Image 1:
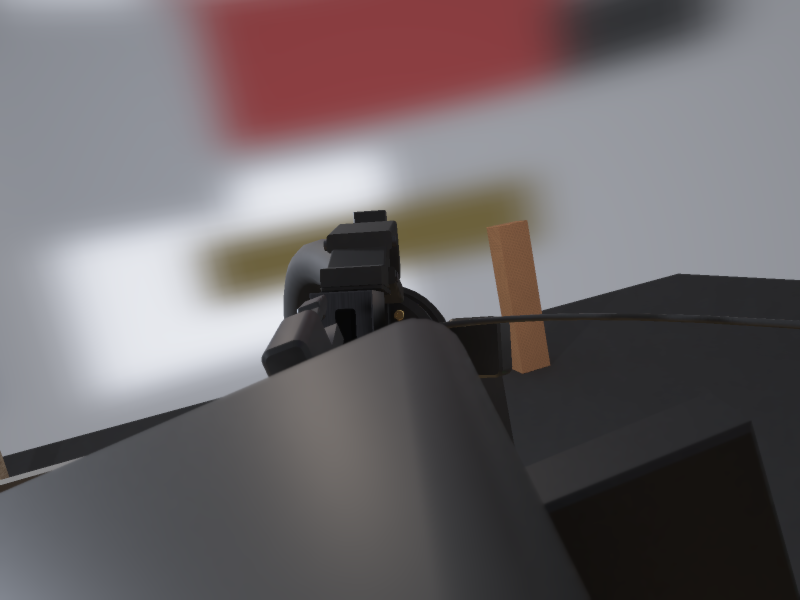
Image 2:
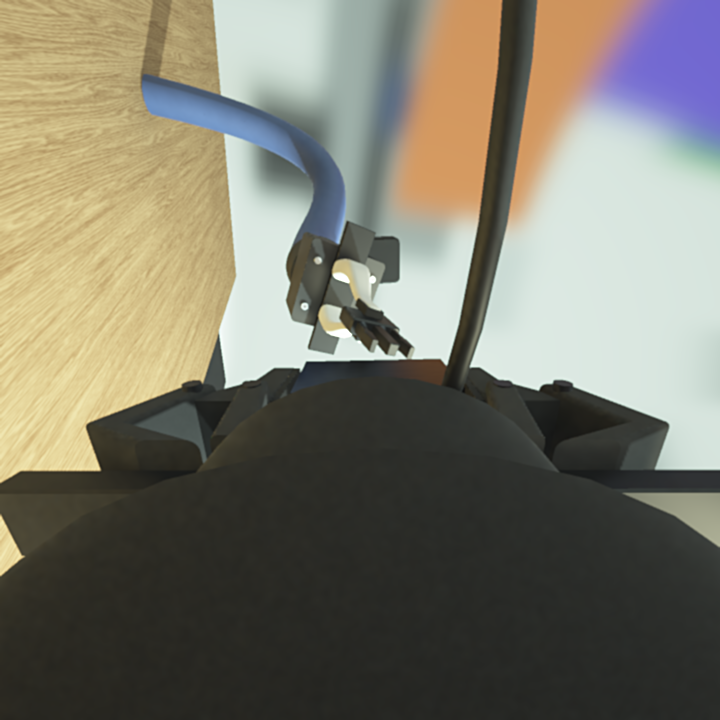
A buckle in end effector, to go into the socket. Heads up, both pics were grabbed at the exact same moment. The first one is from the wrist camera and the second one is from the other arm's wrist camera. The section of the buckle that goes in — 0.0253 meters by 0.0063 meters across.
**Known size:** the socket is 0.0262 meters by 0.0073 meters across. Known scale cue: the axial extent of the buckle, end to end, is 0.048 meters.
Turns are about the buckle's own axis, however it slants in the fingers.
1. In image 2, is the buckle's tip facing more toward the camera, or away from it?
Toward

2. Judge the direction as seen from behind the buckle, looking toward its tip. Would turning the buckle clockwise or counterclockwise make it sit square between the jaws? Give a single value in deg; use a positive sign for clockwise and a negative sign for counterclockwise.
-3

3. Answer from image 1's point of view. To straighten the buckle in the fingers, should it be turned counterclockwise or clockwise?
Counterclockwise

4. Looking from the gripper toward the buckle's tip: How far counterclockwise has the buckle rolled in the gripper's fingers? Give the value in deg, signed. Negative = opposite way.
-3

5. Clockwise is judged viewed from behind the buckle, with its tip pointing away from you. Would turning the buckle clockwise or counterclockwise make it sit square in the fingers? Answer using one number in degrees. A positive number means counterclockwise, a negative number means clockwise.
+3
